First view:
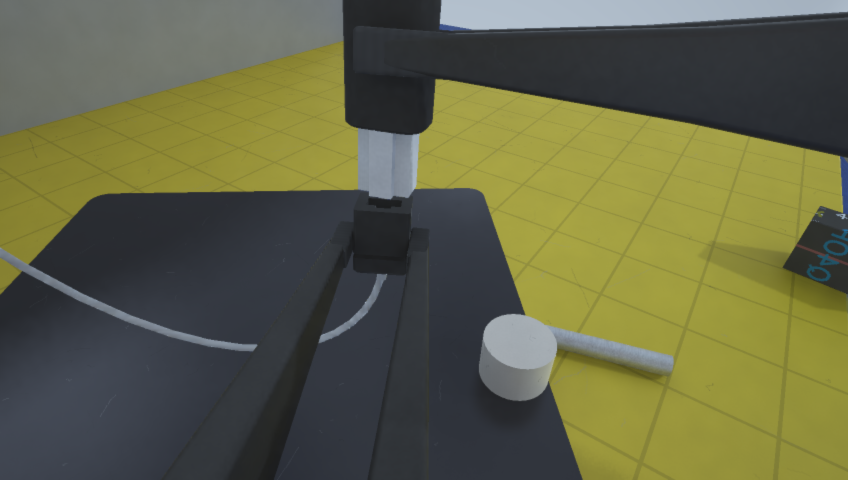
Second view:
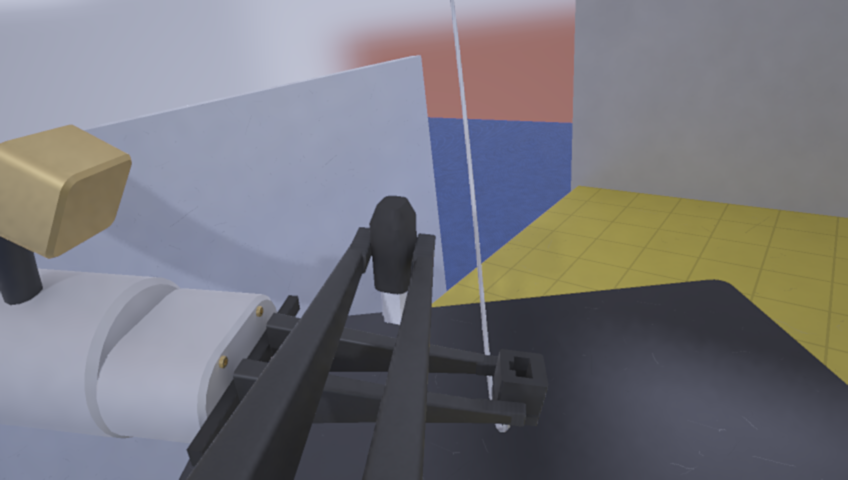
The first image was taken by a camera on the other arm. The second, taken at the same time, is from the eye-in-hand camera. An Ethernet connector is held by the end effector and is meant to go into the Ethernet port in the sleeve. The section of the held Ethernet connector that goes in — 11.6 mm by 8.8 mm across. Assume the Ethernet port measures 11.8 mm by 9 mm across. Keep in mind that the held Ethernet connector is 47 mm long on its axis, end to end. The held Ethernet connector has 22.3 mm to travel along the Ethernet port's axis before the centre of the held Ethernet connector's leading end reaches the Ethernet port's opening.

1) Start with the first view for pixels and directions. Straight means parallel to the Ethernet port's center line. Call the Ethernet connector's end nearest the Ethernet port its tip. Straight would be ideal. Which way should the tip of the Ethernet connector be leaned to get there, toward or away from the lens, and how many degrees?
Toward the lens, 5.9°

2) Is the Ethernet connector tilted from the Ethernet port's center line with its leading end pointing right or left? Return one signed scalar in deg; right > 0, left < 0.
+0.7

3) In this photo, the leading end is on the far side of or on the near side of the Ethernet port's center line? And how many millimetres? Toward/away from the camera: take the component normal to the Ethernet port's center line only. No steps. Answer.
Near side, 52.4 mm

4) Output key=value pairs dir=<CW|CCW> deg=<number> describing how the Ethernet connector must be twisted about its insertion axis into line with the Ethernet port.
dir=CCW deg=13.0

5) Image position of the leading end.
(387, 188)

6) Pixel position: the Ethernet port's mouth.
(384, 202)

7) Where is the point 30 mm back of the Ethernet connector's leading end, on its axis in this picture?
(391, 46)

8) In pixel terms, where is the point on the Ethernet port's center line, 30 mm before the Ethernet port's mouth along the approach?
(387, 113)

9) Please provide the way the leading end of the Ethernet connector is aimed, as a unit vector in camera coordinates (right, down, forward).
[-0.06, 0.86, 0.51]

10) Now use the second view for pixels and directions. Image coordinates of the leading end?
(398, 314)

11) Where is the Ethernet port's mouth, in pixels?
(523, 367)

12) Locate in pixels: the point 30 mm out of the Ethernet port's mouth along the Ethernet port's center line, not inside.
(537, 308)

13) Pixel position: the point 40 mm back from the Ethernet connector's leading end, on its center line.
(393, 220)

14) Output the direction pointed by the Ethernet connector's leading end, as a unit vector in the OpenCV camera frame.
[0.02, 0.88, 0.48]

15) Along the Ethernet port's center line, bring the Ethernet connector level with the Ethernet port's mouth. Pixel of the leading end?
(395, 358)

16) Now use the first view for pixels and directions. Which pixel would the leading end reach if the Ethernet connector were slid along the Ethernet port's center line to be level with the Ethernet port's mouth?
(384, 275)
